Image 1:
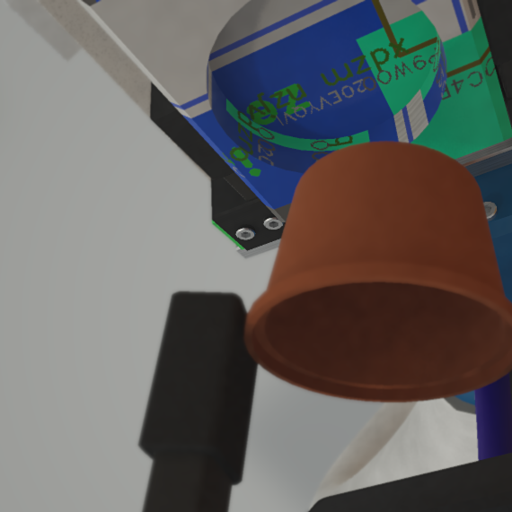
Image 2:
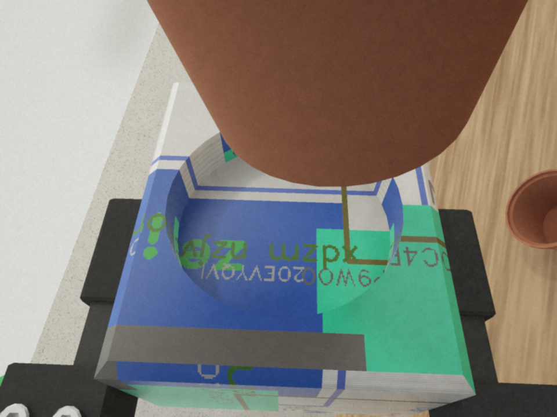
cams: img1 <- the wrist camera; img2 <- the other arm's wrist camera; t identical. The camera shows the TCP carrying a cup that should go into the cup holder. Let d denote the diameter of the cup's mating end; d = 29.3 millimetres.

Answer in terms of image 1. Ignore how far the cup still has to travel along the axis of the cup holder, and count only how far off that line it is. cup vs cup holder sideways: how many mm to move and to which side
6.6 mm, left

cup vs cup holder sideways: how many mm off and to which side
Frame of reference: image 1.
6.6 mm, right

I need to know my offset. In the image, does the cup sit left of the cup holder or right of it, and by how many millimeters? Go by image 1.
Right of it, 6.6 mm

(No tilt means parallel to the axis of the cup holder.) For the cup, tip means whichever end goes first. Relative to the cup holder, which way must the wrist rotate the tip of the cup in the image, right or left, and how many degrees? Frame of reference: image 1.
Left, 9.2 degrees

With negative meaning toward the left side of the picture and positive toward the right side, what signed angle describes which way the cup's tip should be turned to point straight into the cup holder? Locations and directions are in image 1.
-9.2°
